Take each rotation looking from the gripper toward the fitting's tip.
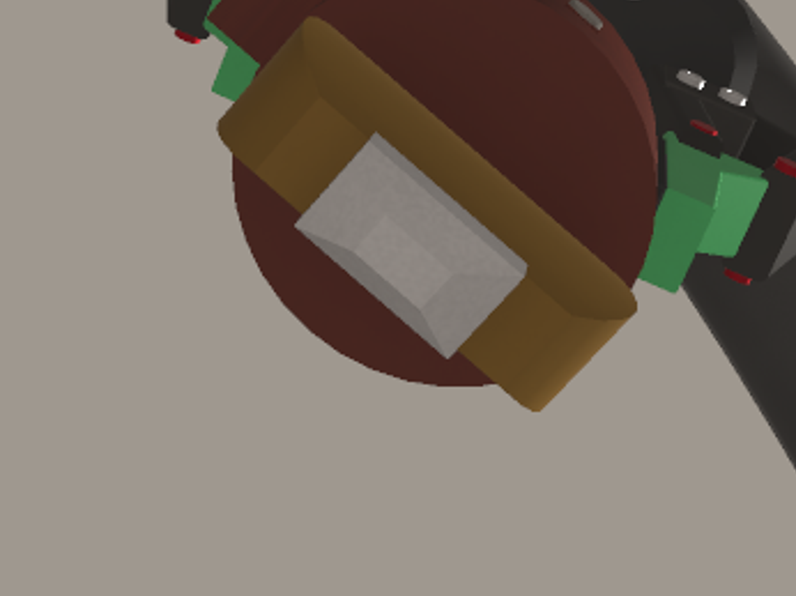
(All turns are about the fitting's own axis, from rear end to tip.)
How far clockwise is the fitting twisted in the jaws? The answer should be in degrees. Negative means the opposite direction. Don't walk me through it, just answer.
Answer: -18
